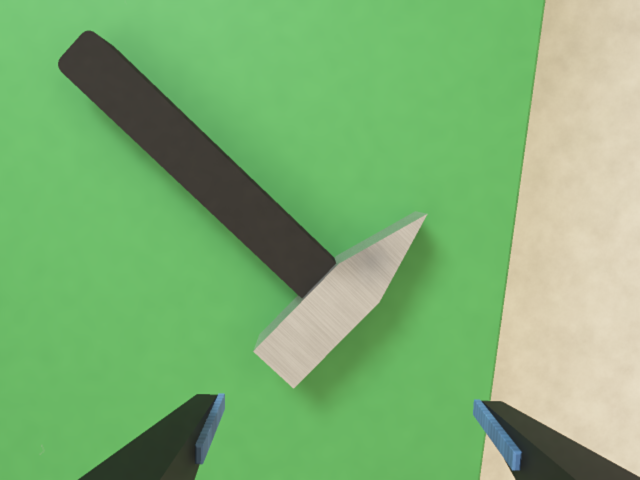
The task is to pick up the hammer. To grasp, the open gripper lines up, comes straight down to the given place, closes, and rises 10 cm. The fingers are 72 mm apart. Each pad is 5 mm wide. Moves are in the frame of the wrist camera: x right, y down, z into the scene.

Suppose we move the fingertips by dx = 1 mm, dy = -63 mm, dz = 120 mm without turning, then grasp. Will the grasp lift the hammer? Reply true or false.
false

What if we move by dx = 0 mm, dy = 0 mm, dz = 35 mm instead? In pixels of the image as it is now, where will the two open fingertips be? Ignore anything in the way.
(244, 368) and (442, 373)
